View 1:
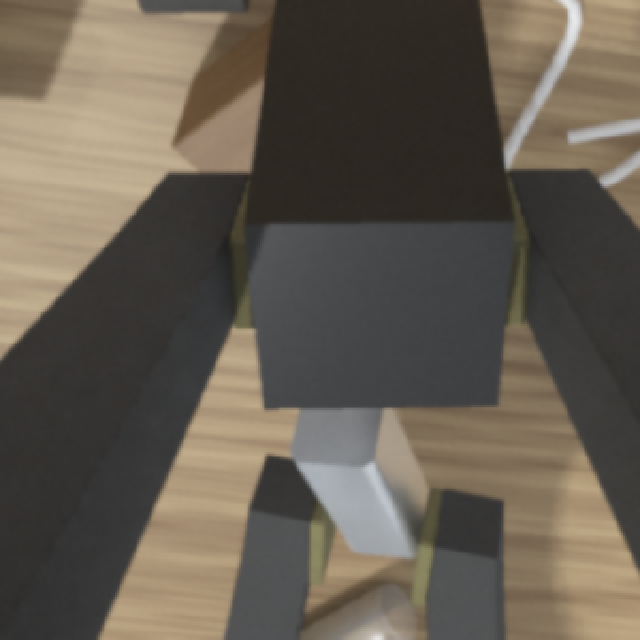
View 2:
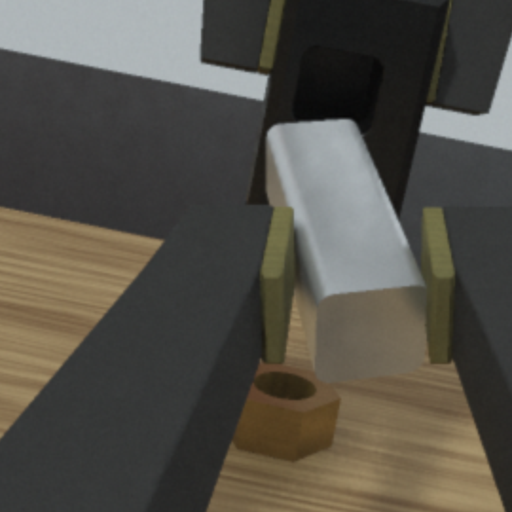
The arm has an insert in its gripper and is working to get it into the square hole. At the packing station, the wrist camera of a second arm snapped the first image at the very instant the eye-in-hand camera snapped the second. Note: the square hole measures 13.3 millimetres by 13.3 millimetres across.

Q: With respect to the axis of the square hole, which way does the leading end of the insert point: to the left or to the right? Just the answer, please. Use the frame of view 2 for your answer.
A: left
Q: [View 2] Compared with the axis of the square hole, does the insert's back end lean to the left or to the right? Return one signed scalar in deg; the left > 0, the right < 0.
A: -8.9
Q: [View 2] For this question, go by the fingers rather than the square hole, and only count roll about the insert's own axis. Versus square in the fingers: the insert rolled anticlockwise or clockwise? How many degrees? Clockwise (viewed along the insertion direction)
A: 2.0° clockwise
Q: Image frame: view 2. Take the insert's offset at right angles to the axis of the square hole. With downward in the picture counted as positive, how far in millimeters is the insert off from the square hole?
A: +2.7 mm
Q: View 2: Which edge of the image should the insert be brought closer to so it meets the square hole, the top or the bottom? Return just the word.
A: top
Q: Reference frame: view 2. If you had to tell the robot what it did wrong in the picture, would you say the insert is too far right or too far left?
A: I'd say it's too far left.
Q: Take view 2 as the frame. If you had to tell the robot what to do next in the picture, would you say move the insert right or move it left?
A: I'd say move it right.
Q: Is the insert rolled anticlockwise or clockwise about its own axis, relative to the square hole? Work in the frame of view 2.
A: anticlockwise
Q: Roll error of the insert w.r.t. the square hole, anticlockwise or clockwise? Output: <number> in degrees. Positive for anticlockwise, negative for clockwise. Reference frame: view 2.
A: 11.5
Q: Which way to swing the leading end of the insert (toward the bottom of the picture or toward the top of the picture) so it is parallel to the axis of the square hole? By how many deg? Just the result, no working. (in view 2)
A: 14.4° down
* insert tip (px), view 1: [338, 422]
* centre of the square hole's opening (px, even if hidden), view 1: [364, 297]
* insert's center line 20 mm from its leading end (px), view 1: [368, 478]
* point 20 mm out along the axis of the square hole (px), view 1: [366, 401]
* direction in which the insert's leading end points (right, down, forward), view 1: [-0.19, -0.64, -0.75]
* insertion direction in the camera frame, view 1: [0.01, -0.80, -0.60]
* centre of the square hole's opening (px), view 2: [338, 92]
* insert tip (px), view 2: [312, 161]
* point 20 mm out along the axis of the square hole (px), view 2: [343, 124]
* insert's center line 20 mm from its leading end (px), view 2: [341, 245]
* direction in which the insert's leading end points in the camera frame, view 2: [-0.24, -0.51, 0.82]
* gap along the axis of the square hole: 29.1 mm
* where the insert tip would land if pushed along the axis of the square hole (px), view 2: [308, 108]
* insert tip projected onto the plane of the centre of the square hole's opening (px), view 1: [331, 277]
